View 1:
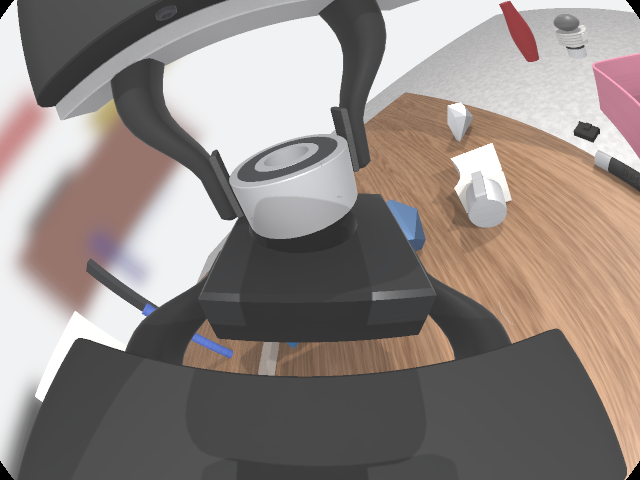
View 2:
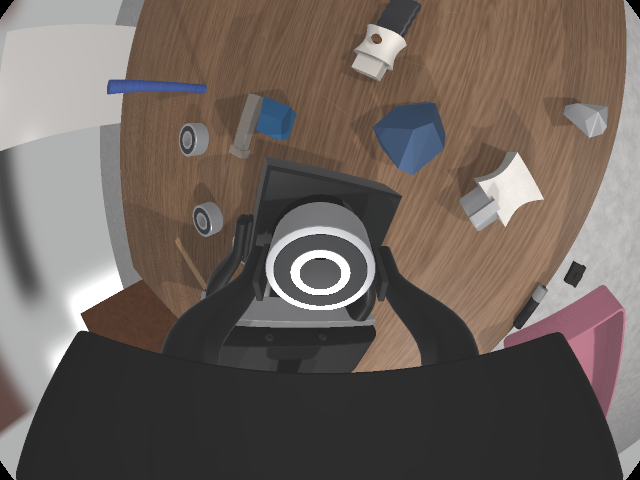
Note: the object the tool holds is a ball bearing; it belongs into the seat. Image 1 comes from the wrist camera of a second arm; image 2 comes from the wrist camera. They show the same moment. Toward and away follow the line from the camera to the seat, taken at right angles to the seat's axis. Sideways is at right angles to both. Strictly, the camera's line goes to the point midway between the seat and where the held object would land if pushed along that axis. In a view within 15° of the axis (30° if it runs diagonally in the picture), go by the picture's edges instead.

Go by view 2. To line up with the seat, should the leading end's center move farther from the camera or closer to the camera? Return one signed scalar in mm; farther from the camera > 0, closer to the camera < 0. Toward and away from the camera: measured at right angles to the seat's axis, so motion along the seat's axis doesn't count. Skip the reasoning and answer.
0

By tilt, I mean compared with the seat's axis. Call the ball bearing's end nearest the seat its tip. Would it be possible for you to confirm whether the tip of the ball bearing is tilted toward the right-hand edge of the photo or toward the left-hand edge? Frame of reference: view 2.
It is tilted toward the right-hand edge.

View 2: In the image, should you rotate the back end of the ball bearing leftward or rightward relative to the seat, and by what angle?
Rightward, 15°
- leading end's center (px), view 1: (301, 201)
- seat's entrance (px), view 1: (302, 220)
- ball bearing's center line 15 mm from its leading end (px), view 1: (289, 165)
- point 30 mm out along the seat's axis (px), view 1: (299, 143)
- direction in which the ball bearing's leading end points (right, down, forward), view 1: [0.25, 0.74, 0.62]
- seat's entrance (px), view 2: (316, 236)
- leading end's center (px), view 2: (320, 245)
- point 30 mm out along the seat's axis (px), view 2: (336, 277)
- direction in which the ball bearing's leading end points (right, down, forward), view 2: [0.00, -0.54, 0.84]
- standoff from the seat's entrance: 8 mm
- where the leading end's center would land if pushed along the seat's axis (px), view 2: (316, 236)
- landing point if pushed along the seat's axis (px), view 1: (302, 220)
